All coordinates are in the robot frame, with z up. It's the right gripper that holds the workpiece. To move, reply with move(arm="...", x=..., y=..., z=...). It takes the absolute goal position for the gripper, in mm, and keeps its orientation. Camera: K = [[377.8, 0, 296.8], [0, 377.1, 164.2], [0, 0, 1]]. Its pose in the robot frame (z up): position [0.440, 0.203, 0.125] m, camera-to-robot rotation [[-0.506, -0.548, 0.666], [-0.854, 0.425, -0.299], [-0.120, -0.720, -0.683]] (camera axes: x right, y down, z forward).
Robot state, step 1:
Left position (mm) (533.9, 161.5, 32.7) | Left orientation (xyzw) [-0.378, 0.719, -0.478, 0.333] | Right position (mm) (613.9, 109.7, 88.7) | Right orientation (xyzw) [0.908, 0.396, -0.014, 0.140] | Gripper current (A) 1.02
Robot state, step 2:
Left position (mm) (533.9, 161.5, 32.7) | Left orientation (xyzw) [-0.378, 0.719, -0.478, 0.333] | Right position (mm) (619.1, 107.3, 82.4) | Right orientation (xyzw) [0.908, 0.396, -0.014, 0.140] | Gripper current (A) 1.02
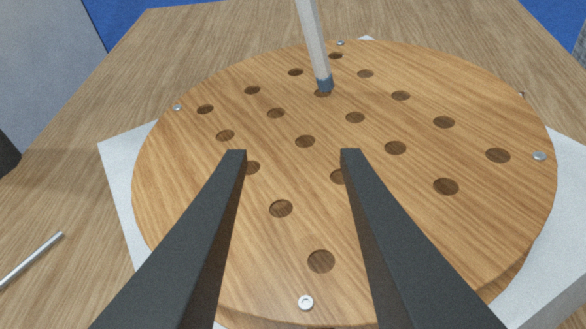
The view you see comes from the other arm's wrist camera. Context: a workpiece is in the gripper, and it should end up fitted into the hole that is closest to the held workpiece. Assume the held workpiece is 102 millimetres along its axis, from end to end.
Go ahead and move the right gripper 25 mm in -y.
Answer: move(arm="right", x=619.1, y=82.3, z=82.4)
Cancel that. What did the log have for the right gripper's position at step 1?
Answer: (613.9, 109.7, 88.7)
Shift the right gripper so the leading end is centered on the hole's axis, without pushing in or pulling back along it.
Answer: move(arm="right", x=624.7, y=107.1, z=82.4)
